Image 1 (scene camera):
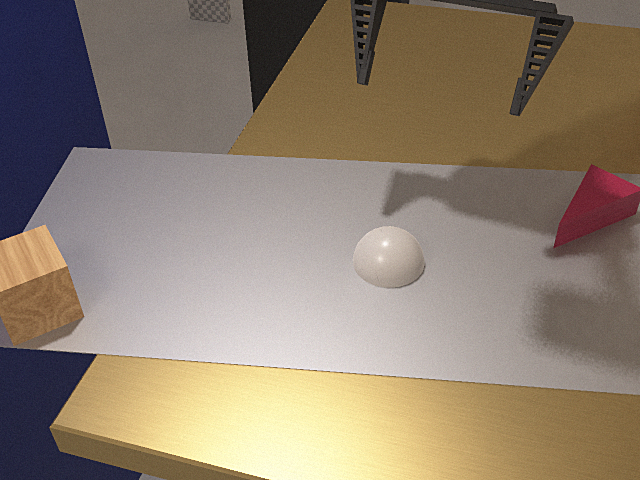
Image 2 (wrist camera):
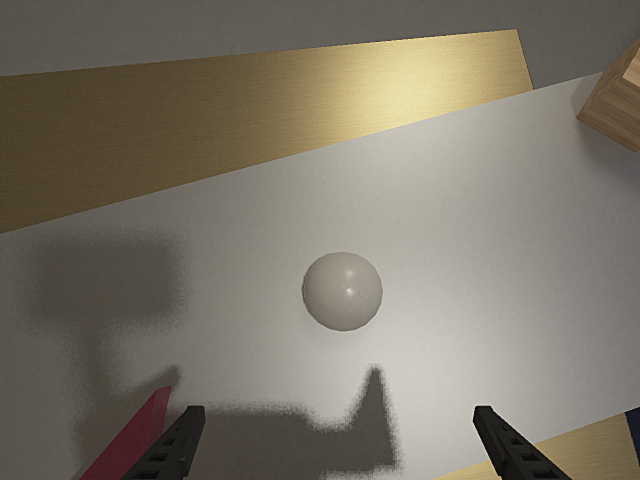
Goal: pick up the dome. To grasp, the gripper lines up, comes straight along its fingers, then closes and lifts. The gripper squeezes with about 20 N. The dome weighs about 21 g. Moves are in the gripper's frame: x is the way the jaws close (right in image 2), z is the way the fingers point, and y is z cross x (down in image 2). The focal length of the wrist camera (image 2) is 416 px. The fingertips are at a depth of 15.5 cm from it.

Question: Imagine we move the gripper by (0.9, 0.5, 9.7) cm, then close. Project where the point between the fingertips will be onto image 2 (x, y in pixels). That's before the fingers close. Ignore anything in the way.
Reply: (346, 299)

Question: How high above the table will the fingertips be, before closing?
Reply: 2.0 cm

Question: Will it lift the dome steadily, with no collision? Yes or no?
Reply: No
